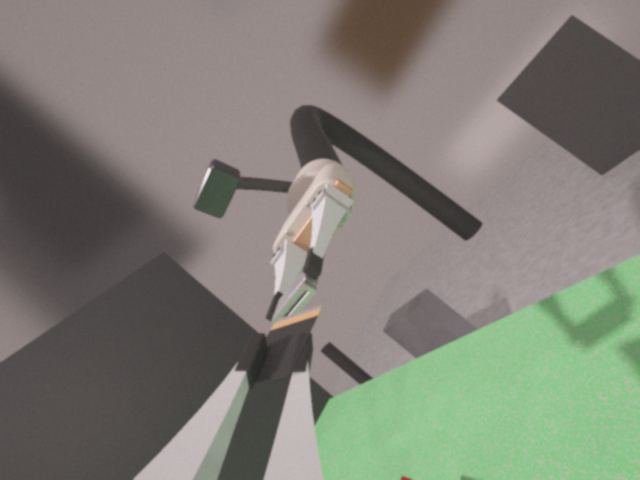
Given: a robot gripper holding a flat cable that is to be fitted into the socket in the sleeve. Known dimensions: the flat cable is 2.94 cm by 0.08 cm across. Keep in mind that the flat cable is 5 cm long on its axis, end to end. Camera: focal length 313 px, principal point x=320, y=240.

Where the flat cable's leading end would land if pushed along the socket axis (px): x=303, y=298
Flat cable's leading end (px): x=299, y=312

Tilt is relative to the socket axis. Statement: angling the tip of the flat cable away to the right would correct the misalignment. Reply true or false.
false

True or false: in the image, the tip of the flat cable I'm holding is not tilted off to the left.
True
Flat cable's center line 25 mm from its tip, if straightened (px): x=291, y=347

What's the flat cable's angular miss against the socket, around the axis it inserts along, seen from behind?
26 degrees clockwise

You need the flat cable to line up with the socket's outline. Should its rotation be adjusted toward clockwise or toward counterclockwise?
It should be adjusted toward counterclockwise.

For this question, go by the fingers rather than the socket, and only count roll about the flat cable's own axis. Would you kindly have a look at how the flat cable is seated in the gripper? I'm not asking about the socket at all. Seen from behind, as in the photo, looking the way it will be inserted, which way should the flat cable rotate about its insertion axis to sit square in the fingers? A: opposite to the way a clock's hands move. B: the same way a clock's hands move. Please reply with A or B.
B

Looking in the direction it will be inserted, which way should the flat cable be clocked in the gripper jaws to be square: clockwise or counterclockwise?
Clockwise
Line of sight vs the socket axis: 40°
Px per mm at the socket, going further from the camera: 1.3

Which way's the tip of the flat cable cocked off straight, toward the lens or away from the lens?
Away

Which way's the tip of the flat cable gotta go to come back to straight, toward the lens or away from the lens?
Toward

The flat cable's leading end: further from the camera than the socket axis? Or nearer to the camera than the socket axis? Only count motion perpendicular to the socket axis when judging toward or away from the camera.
Nearer

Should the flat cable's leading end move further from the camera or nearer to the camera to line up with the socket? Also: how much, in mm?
Further, 9.0 mm
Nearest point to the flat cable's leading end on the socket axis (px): x=288, y=323
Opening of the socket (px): x=292, y=308
